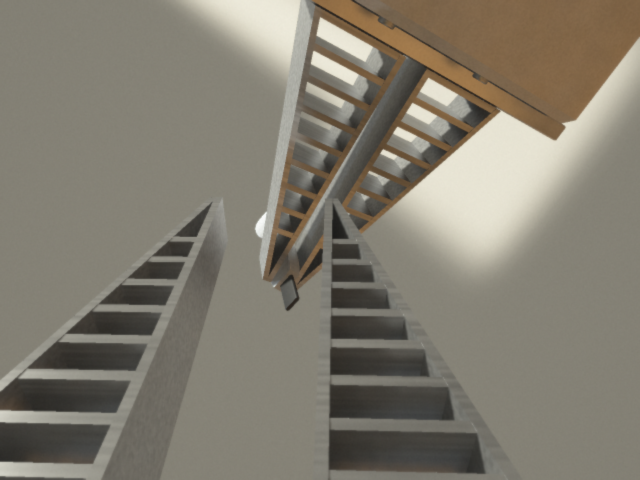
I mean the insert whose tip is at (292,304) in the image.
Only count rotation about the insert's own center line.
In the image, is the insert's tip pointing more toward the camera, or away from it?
Toward

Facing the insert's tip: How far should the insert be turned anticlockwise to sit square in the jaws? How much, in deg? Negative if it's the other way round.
13

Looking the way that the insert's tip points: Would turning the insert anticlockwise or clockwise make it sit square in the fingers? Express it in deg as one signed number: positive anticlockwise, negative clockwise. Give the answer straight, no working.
-13

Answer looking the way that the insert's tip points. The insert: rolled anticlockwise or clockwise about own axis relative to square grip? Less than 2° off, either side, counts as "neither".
Anticlockwise
